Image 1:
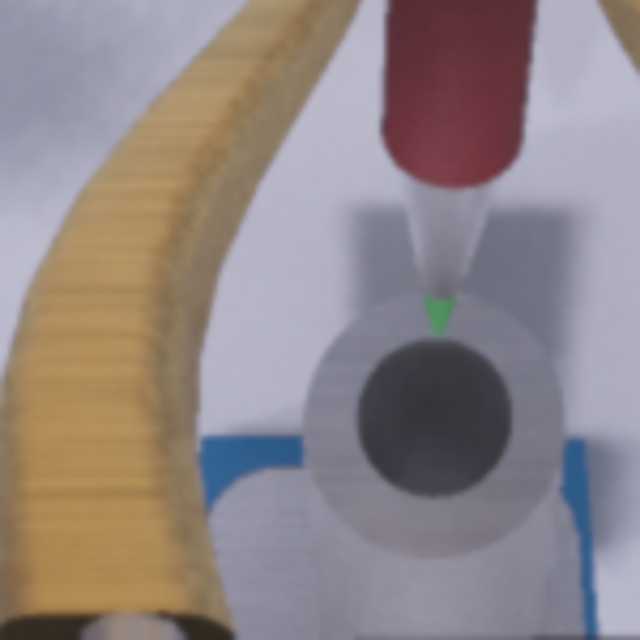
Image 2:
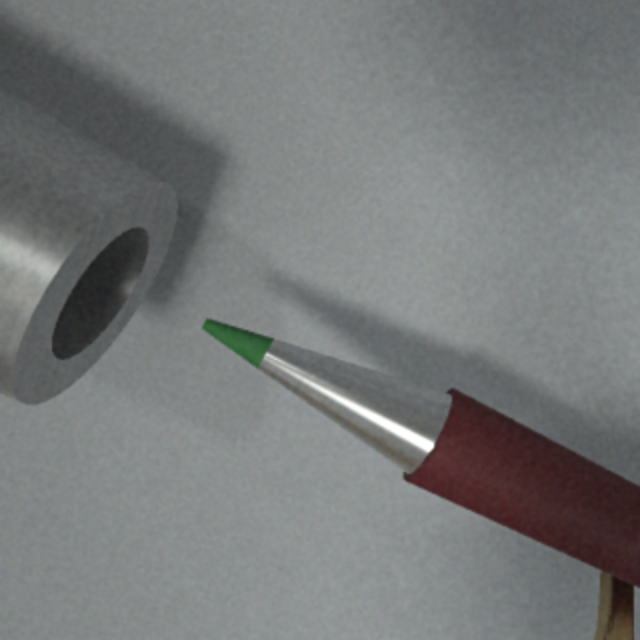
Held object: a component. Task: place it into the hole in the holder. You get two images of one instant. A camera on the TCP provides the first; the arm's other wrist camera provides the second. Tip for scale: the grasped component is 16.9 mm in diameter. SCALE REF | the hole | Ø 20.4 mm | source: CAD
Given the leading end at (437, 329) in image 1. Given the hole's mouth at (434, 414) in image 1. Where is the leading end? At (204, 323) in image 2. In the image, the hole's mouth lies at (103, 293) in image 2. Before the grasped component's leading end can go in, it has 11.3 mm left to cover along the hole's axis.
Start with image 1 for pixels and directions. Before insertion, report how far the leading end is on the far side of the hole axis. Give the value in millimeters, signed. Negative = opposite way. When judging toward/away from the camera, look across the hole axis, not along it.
5.0
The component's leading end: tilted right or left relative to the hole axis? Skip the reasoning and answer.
left
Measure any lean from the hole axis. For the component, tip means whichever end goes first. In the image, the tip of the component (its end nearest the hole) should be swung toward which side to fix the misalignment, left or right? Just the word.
right
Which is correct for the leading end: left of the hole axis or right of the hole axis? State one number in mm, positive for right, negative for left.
0.3
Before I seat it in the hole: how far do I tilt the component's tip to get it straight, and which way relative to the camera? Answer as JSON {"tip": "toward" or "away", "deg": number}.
{"tip": "away", "deg": 6}
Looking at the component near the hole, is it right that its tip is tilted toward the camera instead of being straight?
Yes
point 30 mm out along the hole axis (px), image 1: (435, 280)
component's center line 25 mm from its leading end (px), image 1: (447, 192)
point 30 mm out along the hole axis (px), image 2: (318, 403)
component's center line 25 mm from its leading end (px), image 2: (368, 404)
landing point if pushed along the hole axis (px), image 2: (123, 280)
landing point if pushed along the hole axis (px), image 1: (437, 376)
